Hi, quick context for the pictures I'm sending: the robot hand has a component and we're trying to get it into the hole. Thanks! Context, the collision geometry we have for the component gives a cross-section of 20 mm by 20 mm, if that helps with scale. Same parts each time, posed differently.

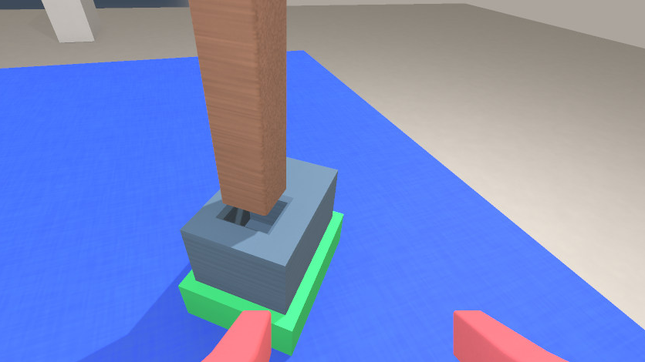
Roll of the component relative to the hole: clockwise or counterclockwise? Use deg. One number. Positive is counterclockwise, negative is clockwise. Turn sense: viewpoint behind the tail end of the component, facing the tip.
0
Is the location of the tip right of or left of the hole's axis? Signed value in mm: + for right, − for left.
+0.1
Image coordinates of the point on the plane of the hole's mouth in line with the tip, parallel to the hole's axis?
(256, 207)

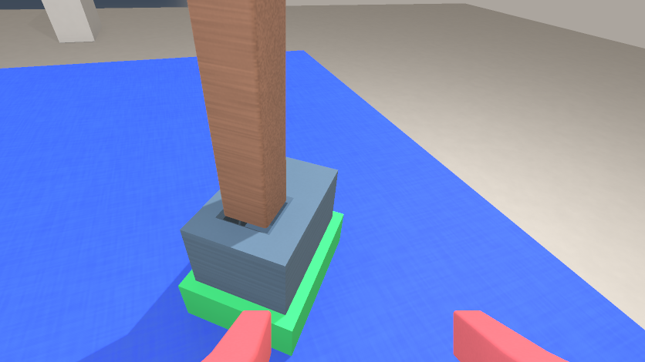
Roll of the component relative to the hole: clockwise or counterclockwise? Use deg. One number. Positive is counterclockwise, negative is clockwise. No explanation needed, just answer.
0
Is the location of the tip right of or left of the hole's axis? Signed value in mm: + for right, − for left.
0.0
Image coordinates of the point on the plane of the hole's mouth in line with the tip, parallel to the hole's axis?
(256, 207)

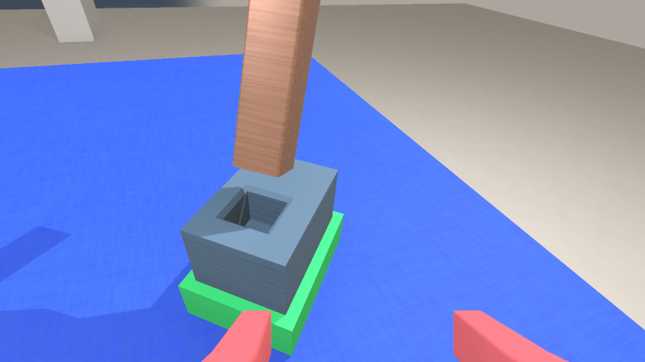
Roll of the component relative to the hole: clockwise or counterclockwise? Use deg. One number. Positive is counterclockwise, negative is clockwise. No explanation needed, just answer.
+4
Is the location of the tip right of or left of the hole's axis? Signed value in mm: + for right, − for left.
+4.5
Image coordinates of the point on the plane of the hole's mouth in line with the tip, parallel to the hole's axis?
(265, 195)

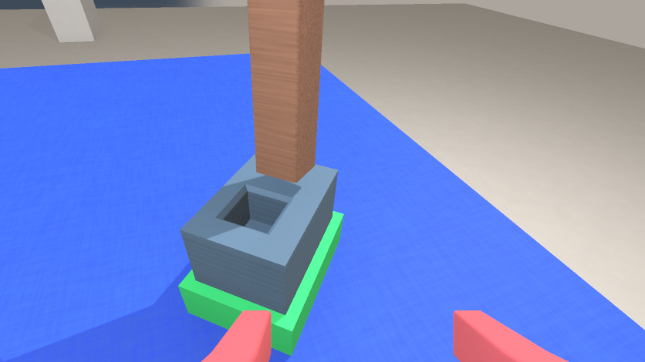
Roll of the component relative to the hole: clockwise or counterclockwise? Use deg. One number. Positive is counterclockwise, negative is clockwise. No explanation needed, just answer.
-5
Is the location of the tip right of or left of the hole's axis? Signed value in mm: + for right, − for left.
+13.7
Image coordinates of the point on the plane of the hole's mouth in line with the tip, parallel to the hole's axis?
(286, 186)

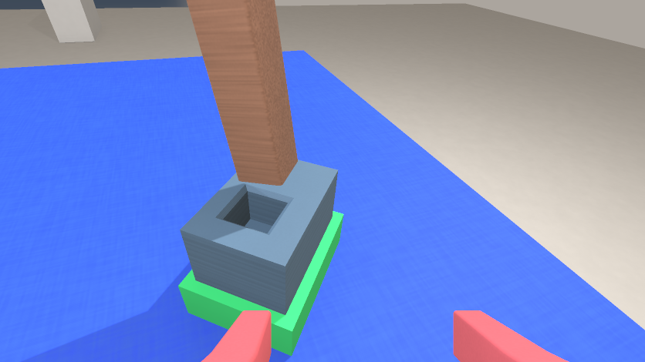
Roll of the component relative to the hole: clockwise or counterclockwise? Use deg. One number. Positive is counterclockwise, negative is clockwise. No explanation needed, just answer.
+3
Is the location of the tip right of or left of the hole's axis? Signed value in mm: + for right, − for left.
+6.4
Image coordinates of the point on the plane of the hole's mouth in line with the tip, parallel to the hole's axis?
(270, 193)

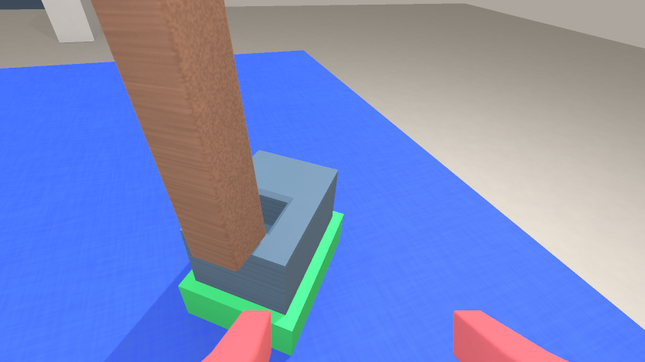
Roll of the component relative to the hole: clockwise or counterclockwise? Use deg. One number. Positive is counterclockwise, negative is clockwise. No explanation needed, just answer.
-3
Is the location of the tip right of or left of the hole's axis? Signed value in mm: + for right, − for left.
-11.7
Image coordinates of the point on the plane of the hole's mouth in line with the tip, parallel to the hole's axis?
(230, 247)

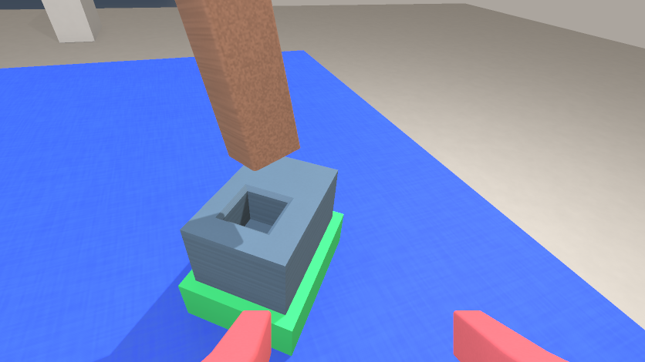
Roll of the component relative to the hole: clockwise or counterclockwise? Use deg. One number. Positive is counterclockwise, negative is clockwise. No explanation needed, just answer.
-29
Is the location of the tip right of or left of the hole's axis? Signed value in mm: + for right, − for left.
+4.5
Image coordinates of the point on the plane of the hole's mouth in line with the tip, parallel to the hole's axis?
(267, 210)

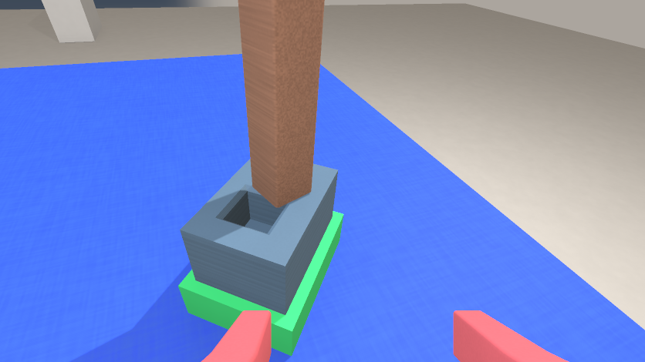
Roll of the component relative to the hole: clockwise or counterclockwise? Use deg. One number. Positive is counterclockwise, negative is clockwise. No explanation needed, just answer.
-29
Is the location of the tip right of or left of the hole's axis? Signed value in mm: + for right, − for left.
+11.6
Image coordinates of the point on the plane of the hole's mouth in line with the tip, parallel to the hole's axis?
(281, 190)
